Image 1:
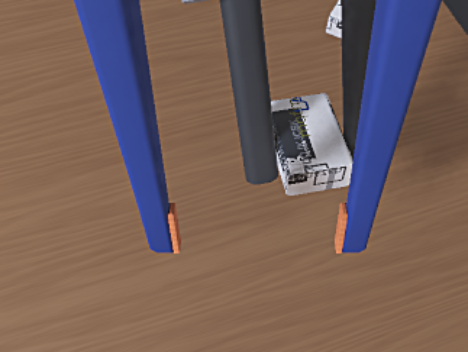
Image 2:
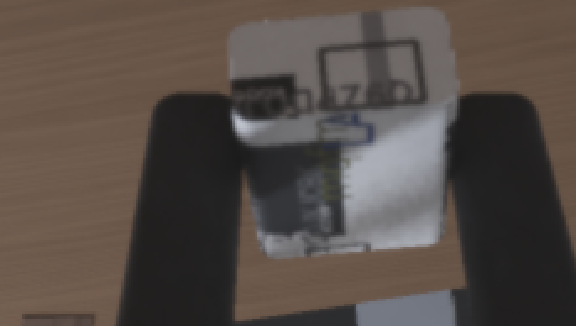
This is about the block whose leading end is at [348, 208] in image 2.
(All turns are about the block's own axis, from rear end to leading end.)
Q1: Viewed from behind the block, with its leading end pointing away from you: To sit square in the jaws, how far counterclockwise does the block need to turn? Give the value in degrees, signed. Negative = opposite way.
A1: -4.3

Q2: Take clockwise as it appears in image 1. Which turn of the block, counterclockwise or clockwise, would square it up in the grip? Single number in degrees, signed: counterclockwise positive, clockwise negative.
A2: +4.3
